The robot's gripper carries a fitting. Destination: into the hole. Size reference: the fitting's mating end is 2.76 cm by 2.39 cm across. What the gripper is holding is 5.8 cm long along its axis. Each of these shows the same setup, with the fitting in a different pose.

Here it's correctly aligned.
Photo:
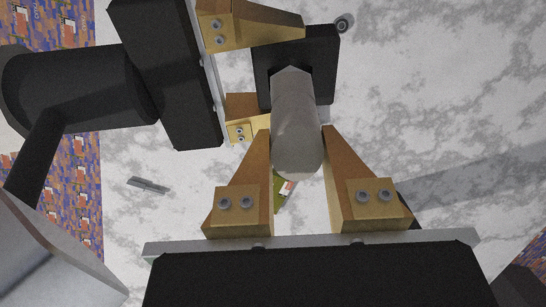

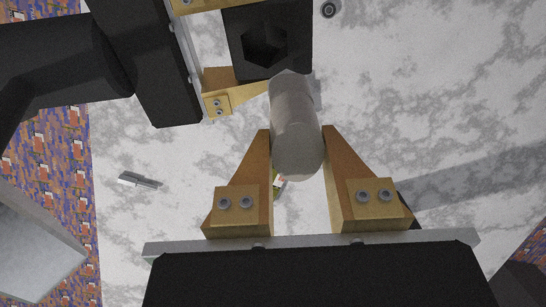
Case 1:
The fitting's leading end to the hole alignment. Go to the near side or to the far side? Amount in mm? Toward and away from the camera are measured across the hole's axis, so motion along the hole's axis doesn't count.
Near side, 19.7 mm
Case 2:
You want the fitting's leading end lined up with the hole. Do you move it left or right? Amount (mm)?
Left, 11.8 mm

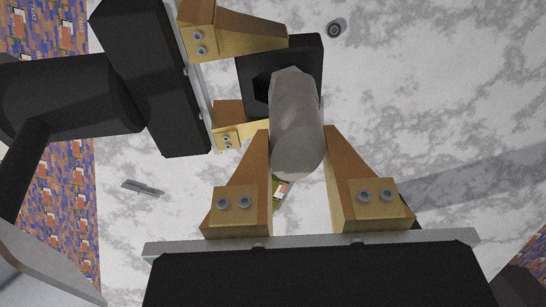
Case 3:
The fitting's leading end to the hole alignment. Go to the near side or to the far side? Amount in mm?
Far side, 2.9 mm
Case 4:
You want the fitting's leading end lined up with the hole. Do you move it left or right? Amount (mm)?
Left, 8.7 mm

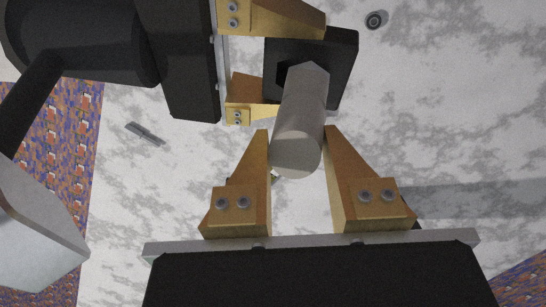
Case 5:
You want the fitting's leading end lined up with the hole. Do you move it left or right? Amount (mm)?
Left, 5.5 mm

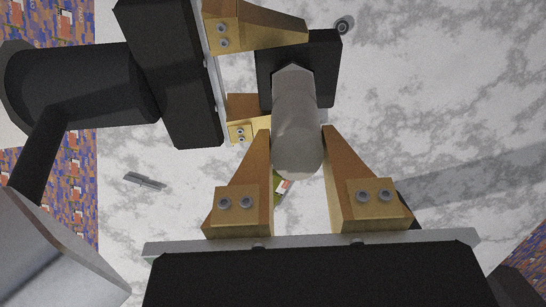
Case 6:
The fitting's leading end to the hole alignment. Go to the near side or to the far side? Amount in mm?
Far side, 4.3 mm
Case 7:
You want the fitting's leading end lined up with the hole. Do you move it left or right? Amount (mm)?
Left, 0.4 mm

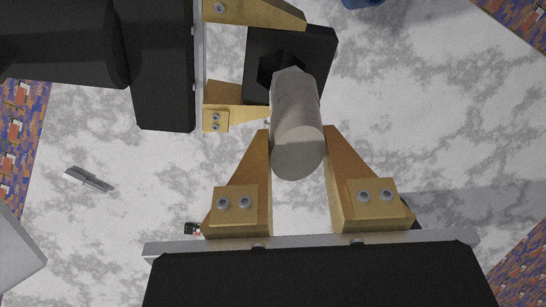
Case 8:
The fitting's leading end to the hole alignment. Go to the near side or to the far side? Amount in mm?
Near side, 6.7 mm
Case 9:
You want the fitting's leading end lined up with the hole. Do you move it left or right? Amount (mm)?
Left, 5.8 mm
